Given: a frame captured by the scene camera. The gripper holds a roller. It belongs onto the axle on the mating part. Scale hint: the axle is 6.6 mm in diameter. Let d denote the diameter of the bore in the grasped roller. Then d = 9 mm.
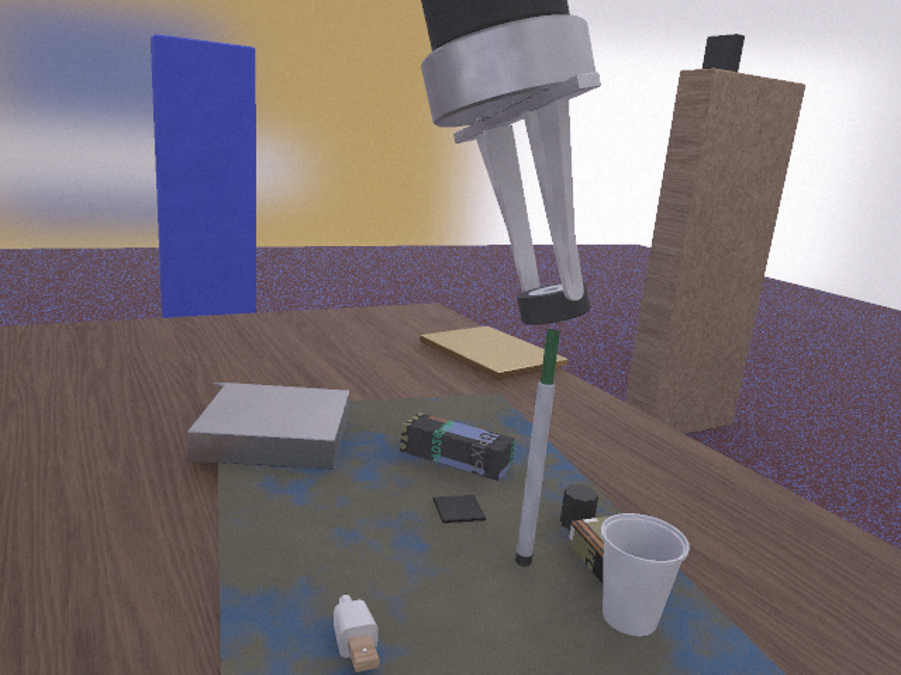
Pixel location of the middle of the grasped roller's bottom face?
(556, 316)

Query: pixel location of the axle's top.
(553, 331)

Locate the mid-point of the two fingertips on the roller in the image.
(553, 299)

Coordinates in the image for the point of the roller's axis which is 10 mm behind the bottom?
(552, 296)

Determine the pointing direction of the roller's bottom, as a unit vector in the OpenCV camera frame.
[0.22, 0.96, 0.18]

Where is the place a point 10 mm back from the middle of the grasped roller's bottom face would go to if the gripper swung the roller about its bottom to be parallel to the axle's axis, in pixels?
(558, 296)

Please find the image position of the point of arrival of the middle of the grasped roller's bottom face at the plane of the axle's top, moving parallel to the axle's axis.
(554, 329)

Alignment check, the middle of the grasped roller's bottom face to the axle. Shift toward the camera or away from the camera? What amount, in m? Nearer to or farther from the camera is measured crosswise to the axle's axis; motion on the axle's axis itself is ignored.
Hard to tell from this view: probably between 0.005 m toward and 0.006 m away. A closer look or another angle would help.

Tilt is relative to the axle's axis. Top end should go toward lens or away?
toward

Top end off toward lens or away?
away

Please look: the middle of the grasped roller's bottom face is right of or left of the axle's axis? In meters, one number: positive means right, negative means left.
0.000

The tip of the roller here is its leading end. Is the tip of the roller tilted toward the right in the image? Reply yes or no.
yes
